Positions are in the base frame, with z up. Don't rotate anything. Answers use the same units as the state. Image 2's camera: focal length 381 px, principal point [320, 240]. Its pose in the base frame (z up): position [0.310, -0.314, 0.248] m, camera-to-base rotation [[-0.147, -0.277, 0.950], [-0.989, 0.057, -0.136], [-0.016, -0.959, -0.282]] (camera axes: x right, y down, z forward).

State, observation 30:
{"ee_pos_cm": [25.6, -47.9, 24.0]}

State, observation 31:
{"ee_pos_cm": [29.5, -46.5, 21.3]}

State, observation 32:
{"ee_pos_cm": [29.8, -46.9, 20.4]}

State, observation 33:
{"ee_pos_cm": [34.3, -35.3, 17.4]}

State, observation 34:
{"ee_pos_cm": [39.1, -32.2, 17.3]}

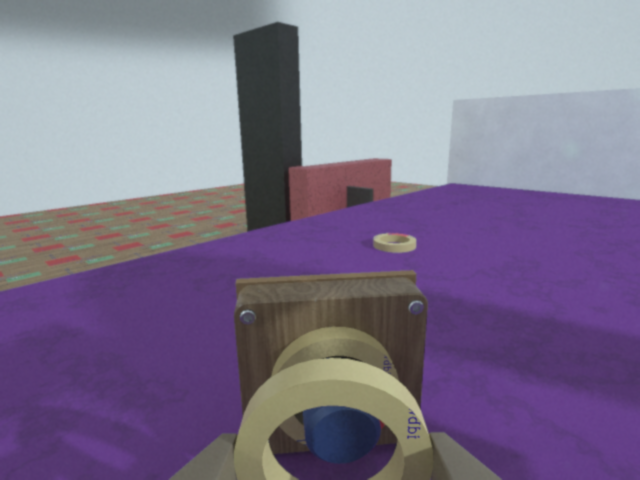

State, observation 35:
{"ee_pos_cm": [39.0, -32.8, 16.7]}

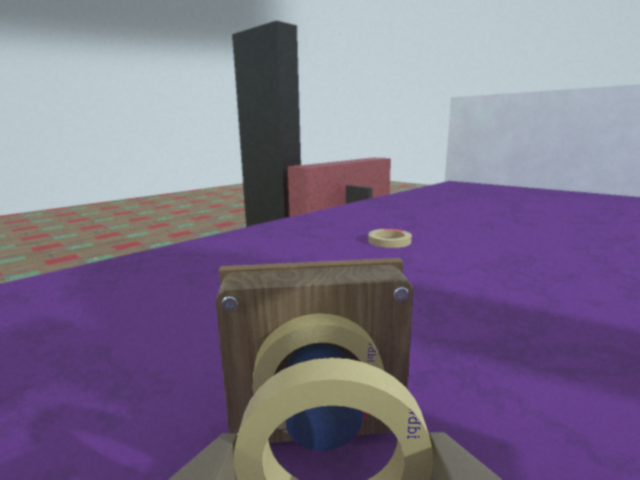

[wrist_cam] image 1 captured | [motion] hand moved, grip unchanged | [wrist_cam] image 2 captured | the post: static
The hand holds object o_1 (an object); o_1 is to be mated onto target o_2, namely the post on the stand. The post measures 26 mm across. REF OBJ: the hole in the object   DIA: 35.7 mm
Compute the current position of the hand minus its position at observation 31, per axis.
[9.5, 13.7, -4.6]

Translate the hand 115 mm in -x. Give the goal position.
[27.5, -32.8, 16.7]
